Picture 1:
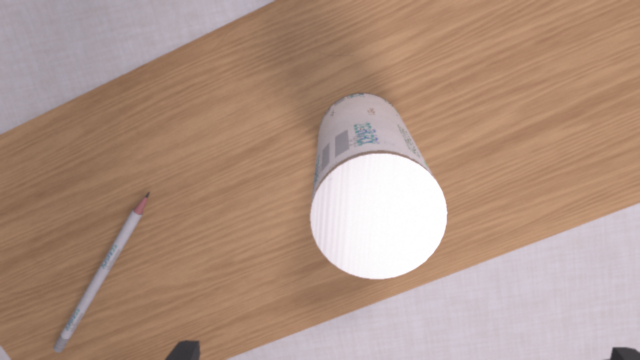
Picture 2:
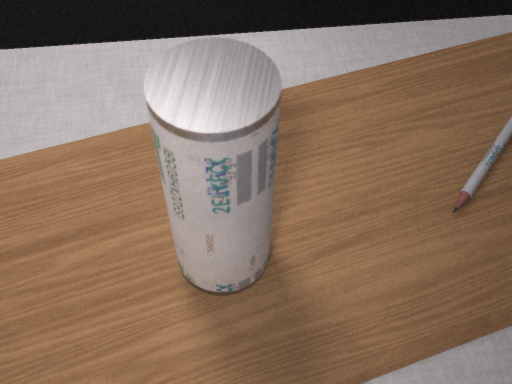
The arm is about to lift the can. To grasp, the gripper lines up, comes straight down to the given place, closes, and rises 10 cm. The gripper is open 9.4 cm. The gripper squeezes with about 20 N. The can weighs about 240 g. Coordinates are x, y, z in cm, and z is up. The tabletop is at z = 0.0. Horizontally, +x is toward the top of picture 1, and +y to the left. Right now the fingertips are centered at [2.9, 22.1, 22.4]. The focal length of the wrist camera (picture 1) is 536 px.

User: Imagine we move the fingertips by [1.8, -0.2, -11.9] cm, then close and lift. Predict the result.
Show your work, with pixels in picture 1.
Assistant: Open fingertips: [267, 140] and [487, 142]
Their height above the table: 10.4 cm
Way in: clear.
The fingers overlap it by 3.0 cm from their tips.
They meet a corner or a slope.
That's too steep for friction to hold.
Answer: It slips out as the fingers close.
